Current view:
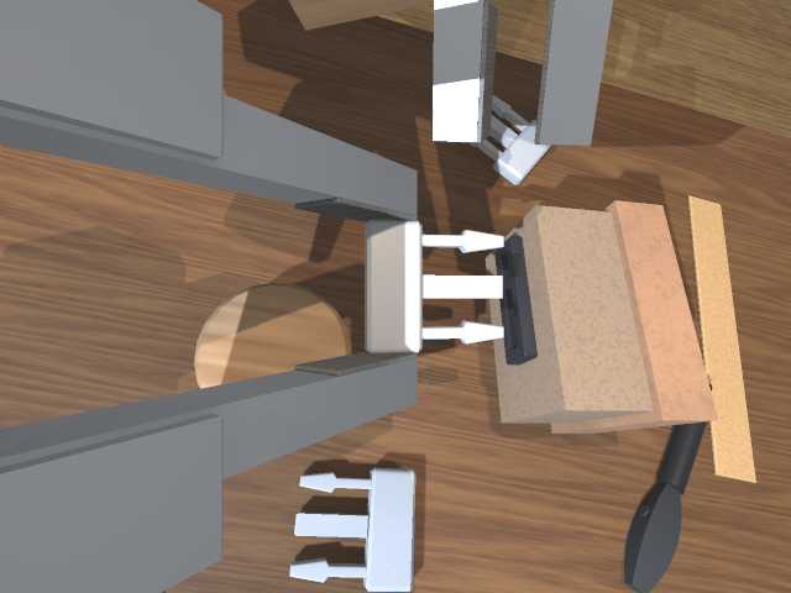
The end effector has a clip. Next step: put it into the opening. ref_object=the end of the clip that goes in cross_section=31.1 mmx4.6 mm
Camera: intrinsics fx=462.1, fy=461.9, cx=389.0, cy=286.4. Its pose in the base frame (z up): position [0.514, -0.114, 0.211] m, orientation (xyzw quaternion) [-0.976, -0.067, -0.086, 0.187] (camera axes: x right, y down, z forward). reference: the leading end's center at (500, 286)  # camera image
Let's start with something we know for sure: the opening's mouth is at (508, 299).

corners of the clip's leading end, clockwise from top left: (497, 237), (503, 235), (503, 338), (497, 336)
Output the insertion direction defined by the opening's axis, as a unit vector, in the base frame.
[0.99, 0.12, 0.00]
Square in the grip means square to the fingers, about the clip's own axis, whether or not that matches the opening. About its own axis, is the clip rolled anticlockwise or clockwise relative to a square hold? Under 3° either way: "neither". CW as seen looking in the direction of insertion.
neither
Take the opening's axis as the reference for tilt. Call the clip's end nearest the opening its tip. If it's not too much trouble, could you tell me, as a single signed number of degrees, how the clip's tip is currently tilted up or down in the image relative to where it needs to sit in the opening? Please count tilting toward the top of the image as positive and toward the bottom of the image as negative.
+3°
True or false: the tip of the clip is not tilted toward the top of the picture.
False
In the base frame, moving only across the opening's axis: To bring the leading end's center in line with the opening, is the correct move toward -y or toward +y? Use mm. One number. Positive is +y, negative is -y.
3.4
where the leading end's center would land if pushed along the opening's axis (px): (538, 289)
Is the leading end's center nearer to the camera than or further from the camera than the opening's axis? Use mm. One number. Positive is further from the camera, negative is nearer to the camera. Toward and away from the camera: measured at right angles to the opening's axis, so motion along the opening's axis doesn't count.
-19.2
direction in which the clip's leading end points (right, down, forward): [0.99, 0.00, 0.17]
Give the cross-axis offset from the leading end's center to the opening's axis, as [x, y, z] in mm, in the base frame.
[-0.4, 3.4, -19.2]
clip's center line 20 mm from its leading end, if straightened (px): (431, 282)
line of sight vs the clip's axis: 67°
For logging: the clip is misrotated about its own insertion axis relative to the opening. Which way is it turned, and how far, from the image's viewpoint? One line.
clockwise 21 degrees
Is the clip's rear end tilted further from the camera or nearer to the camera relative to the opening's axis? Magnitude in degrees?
1° further
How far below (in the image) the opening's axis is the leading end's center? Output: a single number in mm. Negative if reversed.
-3.7
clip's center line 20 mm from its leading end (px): (430, 286)
